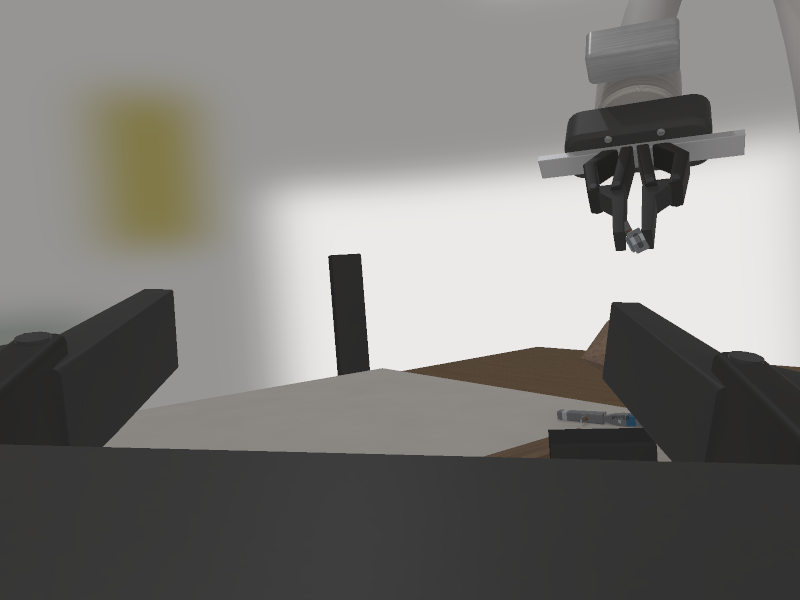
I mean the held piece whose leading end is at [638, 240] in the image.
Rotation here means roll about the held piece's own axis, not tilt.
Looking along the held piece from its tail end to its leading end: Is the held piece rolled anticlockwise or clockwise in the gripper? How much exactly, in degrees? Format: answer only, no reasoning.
24 degrees clockwise
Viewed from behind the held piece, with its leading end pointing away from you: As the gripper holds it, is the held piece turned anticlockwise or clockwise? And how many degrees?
24 degrees clockwise
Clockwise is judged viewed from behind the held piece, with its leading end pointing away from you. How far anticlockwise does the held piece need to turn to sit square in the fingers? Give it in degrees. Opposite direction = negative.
24
